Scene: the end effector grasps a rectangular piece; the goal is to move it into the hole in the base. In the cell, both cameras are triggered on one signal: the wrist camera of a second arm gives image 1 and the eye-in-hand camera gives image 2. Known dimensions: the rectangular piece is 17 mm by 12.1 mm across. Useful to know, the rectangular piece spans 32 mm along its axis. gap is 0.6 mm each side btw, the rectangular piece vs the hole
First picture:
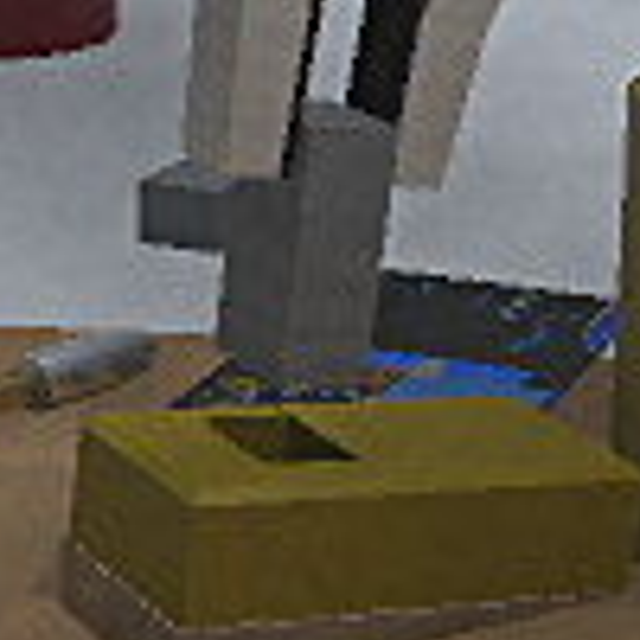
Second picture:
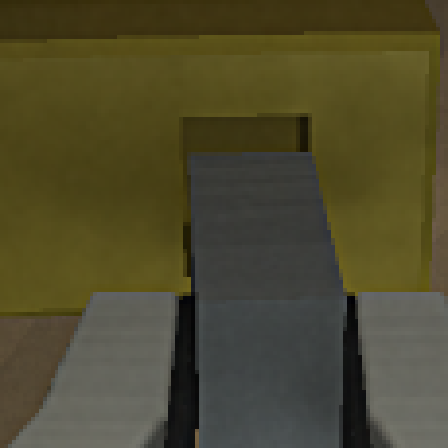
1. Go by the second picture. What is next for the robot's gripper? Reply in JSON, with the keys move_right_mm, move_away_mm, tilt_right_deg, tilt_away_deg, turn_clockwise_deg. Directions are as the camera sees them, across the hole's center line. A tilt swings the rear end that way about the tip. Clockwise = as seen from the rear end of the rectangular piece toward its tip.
{"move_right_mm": 0.0, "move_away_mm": 0.3, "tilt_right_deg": 0, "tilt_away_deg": 0, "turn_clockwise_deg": 0}
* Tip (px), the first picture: [288, 366]
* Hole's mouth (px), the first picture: [277, 438]
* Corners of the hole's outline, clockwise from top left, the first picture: [196, 418], [288, 413], [360, 459], [265, 465]
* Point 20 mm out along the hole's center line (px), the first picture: [297, 284]
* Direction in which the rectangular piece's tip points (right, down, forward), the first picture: [-0.13, 0.88, 0.46]
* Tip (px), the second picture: [250, 231]
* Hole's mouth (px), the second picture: [246, 197]
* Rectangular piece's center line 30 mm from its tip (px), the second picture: [269, 378]
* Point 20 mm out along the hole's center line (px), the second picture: [256, 280]
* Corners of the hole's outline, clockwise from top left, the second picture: [181, 117], [310, 114], [308, 273], [184, 276]
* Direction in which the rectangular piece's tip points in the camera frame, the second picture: [-0.06, -0.42, 0.91]
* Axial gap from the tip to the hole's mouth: 9.5 mm
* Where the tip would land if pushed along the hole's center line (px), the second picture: [245, 194]
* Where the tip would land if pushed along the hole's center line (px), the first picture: [278, 439]
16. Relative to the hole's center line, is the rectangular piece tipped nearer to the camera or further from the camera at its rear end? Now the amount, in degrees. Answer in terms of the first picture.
0°
